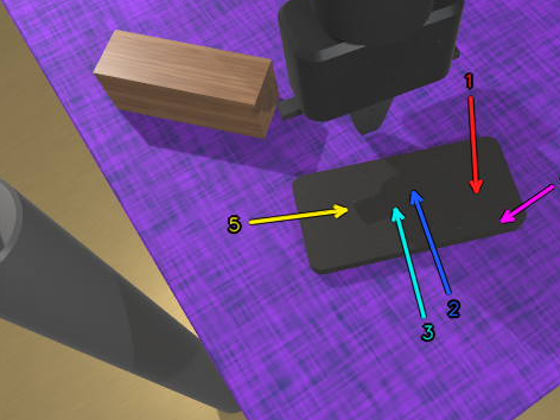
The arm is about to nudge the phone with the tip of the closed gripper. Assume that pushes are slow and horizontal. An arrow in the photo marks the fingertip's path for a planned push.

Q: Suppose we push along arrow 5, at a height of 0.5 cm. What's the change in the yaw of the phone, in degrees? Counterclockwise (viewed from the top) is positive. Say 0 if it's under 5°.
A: 0
